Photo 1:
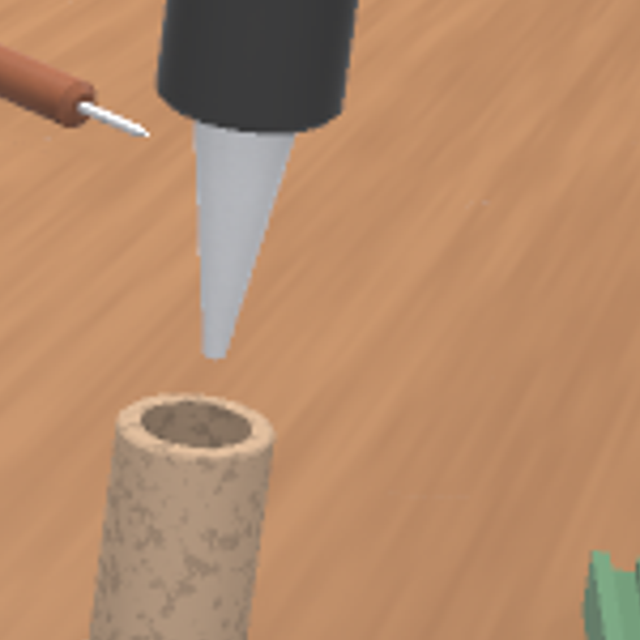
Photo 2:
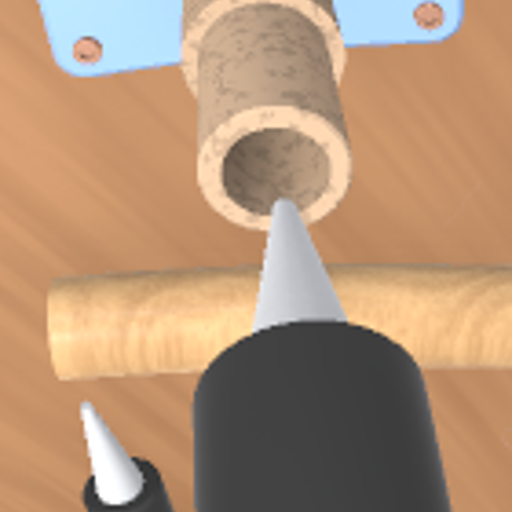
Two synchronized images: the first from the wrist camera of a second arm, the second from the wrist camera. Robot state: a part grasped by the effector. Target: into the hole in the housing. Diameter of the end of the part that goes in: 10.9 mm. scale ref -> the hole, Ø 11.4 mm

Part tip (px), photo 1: [214, 355]
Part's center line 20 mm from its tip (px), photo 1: [239, 170]
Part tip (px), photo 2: [284, 207]
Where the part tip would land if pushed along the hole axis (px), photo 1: [204, 424]
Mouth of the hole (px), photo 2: [275, 173]
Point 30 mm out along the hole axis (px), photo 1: [233, 145]
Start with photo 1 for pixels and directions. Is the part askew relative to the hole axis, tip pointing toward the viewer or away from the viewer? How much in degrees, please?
1.1° away
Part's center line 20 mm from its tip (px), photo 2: [302, 341]
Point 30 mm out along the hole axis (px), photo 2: [294, 364]
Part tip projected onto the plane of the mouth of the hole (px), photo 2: [279, 167]
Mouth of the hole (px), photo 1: [196, 424]
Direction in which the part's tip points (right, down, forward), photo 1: [-0.16, 0.96, 0.22]
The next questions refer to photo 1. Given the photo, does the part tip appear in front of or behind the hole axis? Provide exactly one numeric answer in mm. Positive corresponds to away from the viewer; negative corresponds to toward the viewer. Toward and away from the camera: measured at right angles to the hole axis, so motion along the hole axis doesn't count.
0.1
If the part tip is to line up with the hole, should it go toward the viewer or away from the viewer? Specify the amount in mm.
0.1 mm toward
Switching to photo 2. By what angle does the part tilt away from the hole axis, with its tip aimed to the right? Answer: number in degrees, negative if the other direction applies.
-0.9
